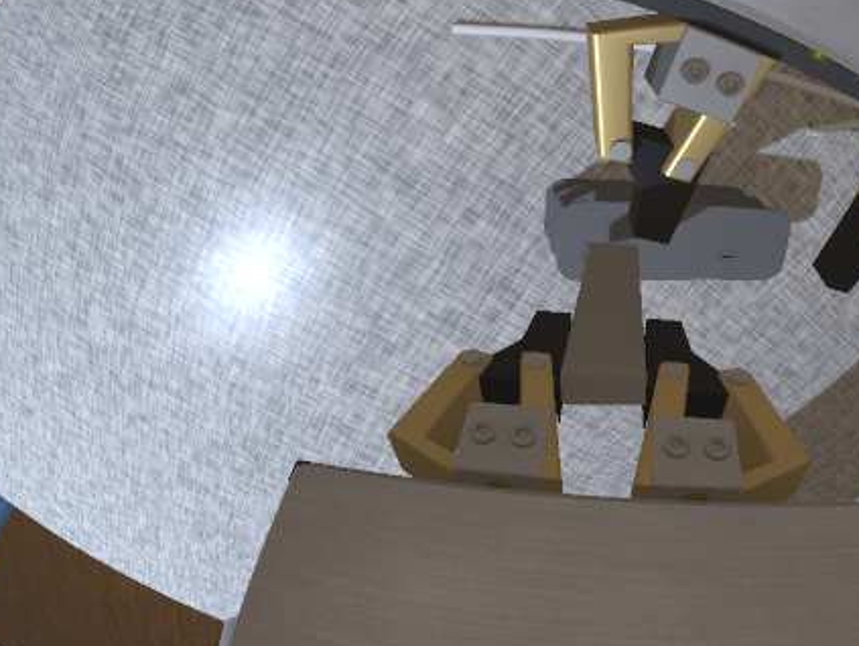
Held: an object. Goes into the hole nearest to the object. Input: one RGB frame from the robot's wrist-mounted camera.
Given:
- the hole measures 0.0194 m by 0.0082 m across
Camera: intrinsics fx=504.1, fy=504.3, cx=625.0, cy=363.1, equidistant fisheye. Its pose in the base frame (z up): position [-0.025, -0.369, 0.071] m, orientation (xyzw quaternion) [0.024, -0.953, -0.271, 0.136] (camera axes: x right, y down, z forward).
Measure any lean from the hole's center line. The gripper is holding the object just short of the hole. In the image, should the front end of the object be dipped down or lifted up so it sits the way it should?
up

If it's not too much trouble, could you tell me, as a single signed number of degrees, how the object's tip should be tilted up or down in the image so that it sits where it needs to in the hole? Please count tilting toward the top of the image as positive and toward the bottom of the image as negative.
+2.2°

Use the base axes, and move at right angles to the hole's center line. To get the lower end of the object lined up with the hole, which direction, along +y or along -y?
+y

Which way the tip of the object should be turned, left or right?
It should be turned to the left.

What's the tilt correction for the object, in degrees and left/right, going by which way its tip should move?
14.4° left

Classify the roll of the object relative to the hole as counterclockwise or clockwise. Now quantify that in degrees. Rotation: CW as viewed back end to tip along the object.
4.2° counterclockwise

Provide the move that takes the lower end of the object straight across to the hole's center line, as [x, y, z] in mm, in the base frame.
[-1.1, 4.3, 0.0]

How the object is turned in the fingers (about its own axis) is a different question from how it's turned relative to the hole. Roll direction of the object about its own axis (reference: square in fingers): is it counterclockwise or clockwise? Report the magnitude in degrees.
4.2° counterclockwise

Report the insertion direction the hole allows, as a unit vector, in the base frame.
[0.00, 0.00, -1.00]

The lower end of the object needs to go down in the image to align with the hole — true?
yes

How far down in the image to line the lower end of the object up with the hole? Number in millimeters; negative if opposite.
4.4

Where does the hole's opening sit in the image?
(607, 252)

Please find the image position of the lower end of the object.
(613, 253)

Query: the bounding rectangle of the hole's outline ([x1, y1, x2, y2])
[584, 243, 630, 261]

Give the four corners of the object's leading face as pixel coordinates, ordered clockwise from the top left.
(589, 244), (637, 244), (637, 263), (589, 262)

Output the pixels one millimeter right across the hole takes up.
2.3

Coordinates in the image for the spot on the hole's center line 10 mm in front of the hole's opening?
(612, 260)

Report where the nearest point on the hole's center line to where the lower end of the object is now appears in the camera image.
(615, 263)

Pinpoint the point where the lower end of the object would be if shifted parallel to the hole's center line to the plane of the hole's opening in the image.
(606, 242)
